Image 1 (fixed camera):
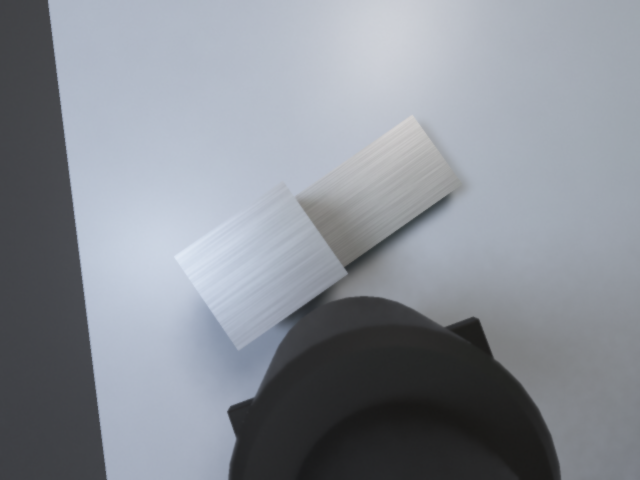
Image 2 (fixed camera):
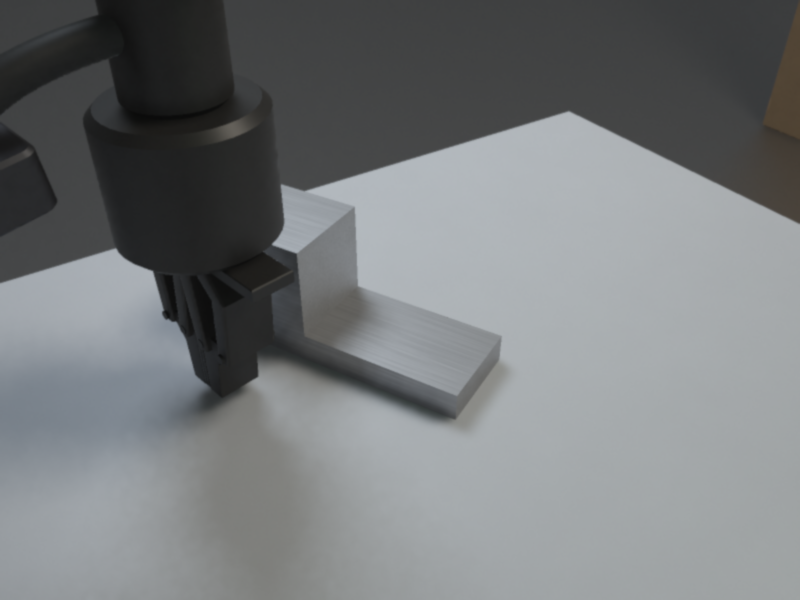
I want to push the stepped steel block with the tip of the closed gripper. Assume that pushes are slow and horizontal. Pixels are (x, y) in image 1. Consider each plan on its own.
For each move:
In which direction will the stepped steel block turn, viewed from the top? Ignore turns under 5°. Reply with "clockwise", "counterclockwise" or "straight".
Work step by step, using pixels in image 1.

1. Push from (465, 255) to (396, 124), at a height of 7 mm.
Center of mass: (300, 243)
Looking along the push, its line passes 83 mm right of the center of mass.
Pushing on the right turns it counterclockwise.
Answer: counterclockwise

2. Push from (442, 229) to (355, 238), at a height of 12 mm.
Center of mass: (300, 243)
The line of the push goes through the center of mass.
The fingertip meets that side 61° from head-on, so it slides along it, and the force ends up right of the center of mass.
That turns it counterclockwise.
Answer: counterclockwise

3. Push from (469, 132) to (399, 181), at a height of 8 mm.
Center of mass: (300, 243)
Looking along the push, its line passes 2 mm left of the center of mass.
That leaves almost no lever to turn it.
Answer: straight
